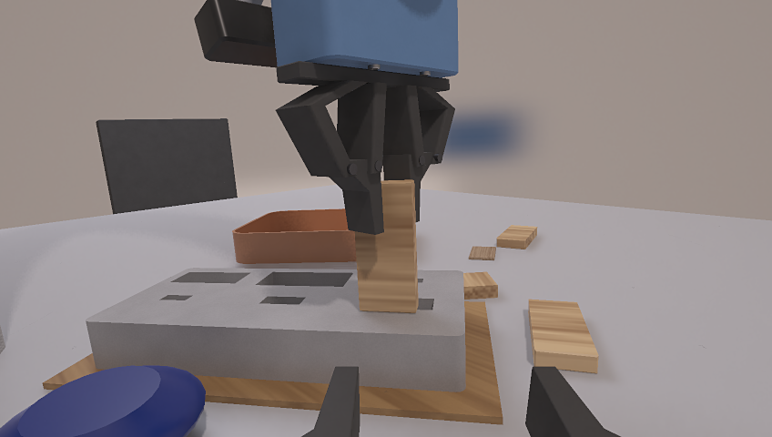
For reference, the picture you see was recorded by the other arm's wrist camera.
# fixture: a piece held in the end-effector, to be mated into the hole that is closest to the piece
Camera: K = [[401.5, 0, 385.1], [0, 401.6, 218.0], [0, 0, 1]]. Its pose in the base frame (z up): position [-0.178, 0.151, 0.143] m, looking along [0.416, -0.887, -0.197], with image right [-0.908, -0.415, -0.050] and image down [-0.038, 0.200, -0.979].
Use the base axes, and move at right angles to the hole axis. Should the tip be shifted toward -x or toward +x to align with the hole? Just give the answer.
-x
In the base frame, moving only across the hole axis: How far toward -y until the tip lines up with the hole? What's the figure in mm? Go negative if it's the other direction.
9
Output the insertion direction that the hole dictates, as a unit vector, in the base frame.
[0.00, 0.00, -1.00]
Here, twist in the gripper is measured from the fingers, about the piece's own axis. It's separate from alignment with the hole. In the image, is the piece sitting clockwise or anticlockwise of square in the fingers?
anticlockwise
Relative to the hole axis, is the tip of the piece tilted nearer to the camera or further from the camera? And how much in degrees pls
nearer, 1°
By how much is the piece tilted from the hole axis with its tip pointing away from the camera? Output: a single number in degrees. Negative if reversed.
-1
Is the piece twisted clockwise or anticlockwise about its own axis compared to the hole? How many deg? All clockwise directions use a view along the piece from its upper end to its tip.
clockwise, 2°
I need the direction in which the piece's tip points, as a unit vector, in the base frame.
[0.00, 0.02, -1.00]
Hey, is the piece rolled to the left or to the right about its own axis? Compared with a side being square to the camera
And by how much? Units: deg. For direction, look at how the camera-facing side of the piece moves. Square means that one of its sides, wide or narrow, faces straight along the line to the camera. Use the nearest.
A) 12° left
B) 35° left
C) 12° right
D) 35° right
A
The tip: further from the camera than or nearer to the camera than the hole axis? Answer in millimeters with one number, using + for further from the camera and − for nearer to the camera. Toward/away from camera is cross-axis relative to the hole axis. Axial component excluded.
-7
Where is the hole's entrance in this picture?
(401, 303)
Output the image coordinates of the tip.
(389, 308)
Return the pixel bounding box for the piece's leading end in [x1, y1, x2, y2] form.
[361, 304, 417, 313]
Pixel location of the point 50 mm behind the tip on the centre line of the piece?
(384, 211)
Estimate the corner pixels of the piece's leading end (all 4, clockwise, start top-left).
(365, 304), (417, 306), (414, 313), (361, 311)
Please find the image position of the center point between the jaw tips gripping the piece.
(384, 225)
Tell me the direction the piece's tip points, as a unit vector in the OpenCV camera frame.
[0.05, 0.98, 0.18]
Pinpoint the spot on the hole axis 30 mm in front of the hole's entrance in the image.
(399, 248)
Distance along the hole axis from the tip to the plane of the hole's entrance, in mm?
0 mm
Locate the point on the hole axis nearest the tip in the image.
(401, 302)
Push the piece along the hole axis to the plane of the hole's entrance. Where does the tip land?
(389, 309)
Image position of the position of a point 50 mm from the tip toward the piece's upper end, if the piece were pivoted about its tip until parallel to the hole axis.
(384, 212)
